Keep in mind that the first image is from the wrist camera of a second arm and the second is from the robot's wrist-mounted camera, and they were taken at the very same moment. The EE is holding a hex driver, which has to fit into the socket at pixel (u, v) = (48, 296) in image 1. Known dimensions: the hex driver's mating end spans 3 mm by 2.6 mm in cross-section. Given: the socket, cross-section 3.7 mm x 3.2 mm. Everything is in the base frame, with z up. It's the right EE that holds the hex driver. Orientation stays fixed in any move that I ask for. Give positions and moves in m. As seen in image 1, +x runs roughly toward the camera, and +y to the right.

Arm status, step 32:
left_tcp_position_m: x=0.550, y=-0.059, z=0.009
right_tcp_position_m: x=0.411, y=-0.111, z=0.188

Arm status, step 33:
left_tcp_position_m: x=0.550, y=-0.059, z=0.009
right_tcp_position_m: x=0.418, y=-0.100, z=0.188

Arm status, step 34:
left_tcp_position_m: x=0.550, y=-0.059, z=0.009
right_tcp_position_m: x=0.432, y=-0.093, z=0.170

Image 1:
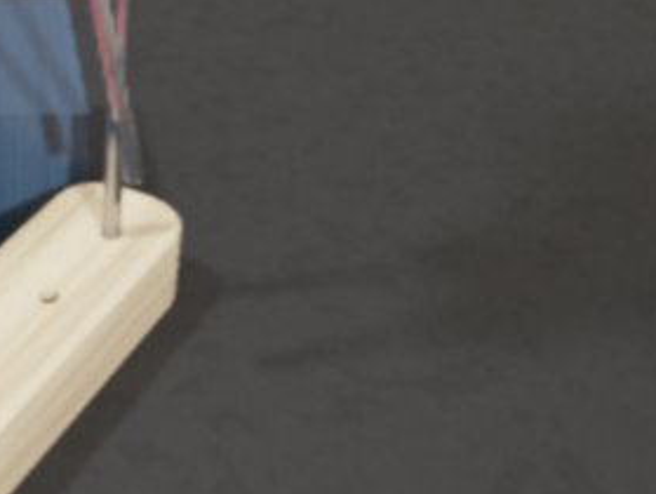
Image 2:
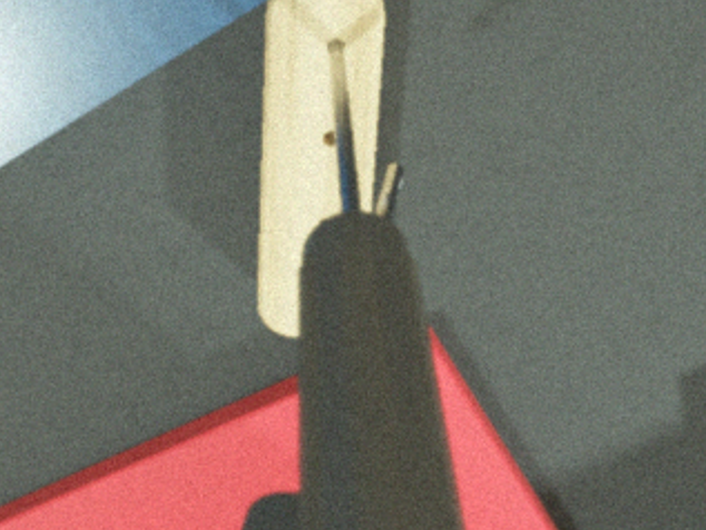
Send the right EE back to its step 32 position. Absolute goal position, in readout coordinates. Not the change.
x=0.411, y=-0.111, z=0.188
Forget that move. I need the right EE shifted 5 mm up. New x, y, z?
x=0.432, y=-0.093, z=0.175
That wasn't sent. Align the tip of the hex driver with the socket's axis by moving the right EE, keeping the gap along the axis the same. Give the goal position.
x=0.431, y=-0.104, z=0.170
